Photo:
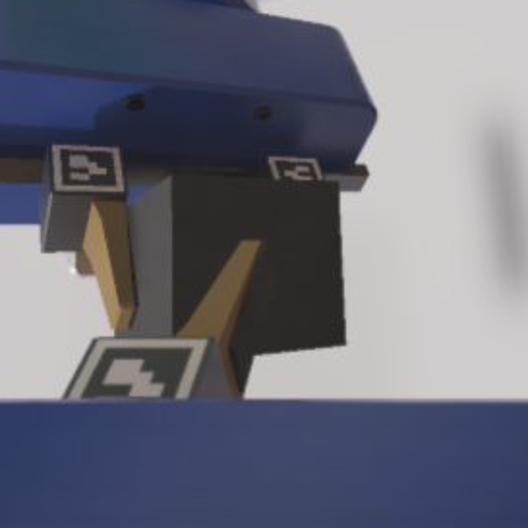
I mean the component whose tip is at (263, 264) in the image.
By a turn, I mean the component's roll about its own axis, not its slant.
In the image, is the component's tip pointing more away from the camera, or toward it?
Toward
